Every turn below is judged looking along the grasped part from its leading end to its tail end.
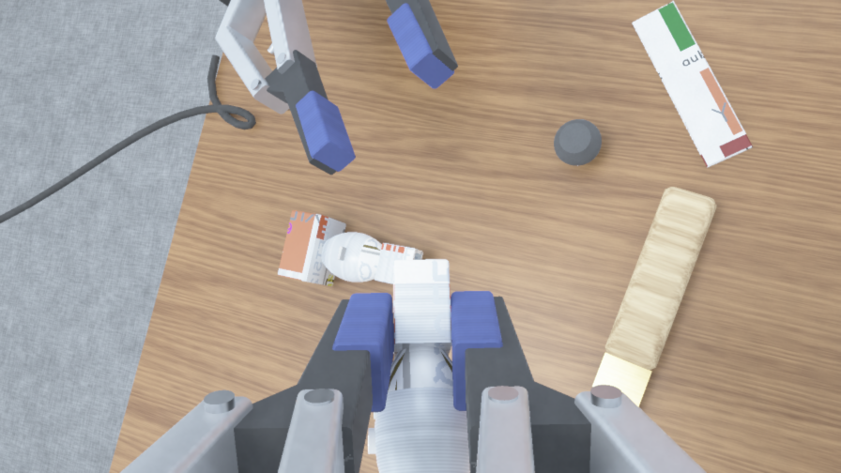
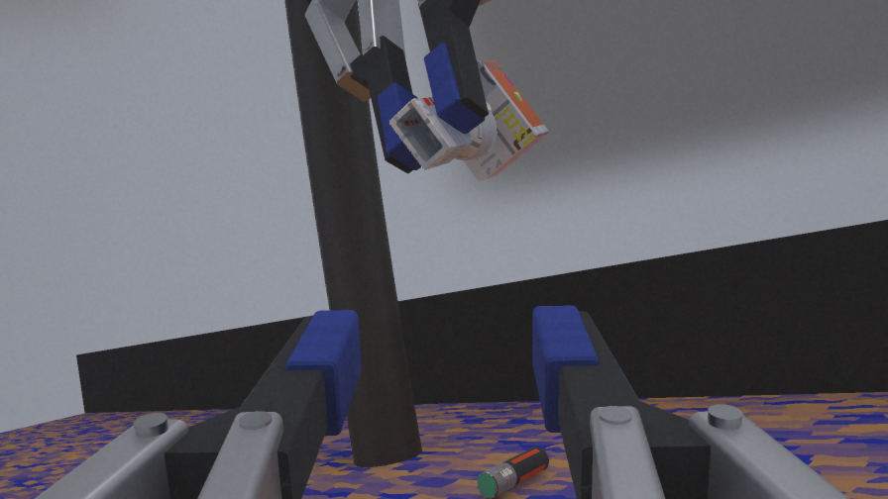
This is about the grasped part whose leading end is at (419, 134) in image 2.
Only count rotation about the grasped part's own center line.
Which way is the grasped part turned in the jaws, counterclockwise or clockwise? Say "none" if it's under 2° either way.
Counterclockwise
